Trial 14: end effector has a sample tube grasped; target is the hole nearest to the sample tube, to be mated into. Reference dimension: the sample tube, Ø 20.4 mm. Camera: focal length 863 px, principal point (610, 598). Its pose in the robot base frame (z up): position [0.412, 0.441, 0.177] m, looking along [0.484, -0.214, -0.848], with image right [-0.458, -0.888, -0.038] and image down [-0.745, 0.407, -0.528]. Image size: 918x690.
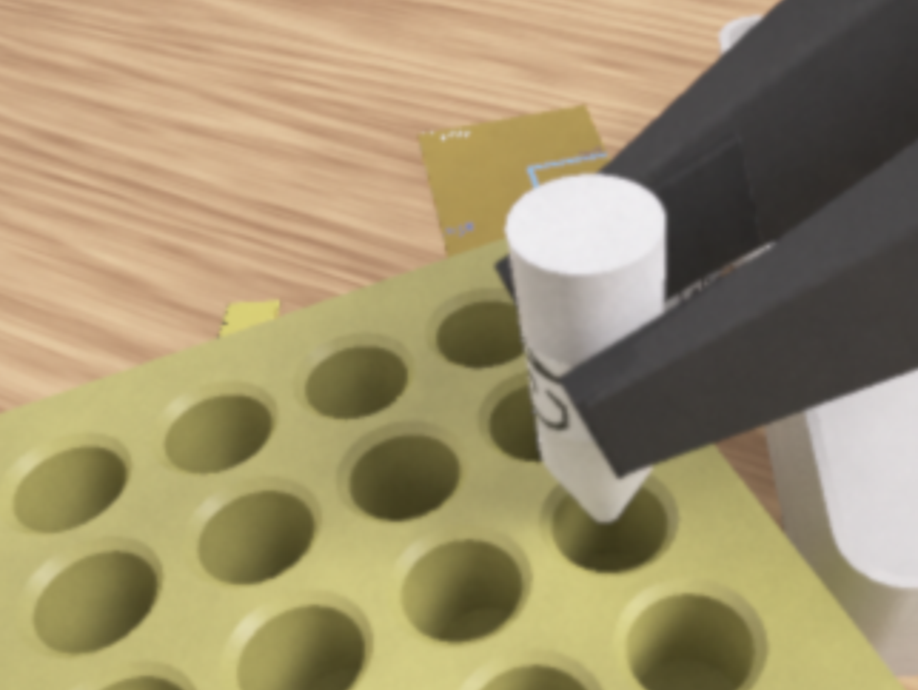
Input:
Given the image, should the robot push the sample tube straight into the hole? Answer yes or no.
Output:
No. Shift the sample tube 1.6 mm toward the camera. Then guide it straight in.

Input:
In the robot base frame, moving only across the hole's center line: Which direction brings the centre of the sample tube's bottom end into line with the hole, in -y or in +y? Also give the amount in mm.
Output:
+y, 0.1 mm

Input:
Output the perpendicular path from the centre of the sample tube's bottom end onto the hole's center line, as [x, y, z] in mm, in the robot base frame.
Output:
[-1.7, 0.1, 0.0]

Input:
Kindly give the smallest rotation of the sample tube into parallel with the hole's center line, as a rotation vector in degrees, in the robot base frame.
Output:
[0, 0, 0]

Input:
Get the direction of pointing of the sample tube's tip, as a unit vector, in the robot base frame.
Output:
[0.00, 0.00, -1.00]

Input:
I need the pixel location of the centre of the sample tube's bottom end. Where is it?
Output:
(605, 511)

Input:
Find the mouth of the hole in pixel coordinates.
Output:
(609, 518)

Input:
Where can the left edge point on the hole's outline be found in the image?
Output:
(549, 522)

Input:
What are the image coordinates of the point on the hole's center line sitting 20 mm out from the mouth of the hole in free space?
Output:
(604, 445)

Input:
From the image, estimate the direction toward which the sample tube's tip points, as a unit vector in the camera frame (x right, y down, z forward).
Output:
[0.04, 0.53, 0.85]

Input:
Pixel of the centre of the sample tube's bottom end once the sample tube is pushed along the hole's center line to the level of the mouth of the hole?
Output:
(605, 511)
